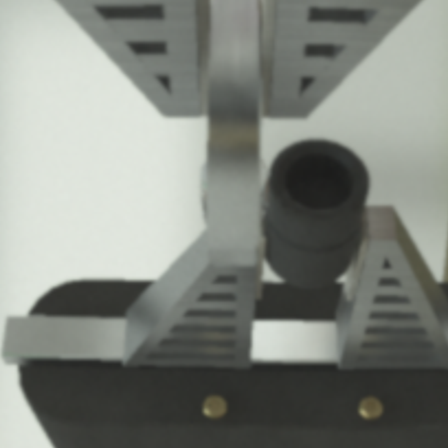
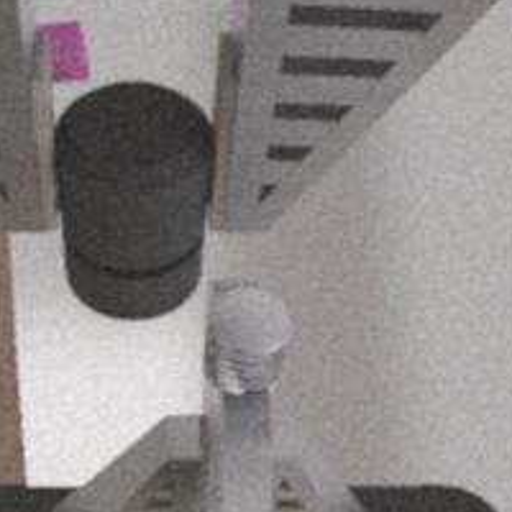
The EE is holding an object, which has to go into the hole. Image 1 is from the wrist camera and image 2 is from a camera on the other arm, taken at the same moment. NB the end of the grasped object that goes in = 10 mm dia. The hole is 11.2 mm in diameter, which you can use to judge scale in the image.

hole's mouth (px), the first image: [319, 177]
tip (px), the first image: [233, 212]
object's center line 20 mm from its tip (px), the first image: [234, 132]
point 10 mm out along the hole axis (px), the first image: [325, 138]
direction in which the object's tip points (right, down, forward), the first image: [0.00, 0.48, 0.87]
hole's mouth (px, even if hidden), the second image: [133, 267]
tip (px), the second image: [250, 318]
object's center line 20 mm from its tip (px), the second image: [235, 407]
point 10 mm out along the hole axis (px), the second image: [133, 316]
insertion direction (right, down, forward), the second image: [-0.01, -0.51, -0.86]
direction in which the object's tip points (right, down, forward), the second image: [-0.02, -0.52, -0.86]
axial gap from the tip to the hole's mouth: 0.02 cm
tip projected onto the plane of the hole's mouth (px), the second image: [250, 317]
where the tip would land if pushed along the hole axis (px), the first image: [233, 213]

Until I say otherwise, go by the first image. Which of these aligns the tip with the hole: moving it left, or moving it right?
right

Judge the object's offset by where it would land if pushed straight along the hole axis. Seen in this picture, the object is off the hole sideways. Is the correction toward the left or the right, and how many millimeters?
Toward the right, 12.9 mm

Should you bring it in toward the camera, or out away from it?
Out away from it

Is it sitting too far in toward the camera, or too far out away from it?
Too far in toward the camera

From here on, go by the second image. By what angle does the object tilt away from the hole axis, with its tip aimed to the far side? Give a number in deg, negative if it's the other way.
+1

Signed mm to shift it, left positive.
14.2 mm

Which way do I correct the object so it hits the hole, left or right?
left
